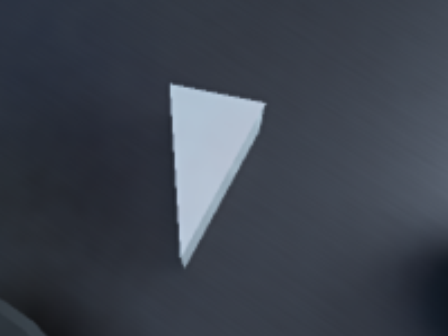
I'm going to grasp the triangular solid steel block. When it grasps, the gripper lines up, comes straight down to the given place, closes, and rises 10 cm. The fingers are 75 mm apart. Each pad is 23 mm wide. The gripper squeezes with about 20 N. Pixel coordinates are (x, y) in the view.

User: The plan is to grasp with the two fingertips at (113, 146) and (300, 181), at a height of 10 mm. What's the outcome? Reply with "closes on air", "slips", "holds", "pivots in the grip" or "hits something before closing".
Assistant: holds
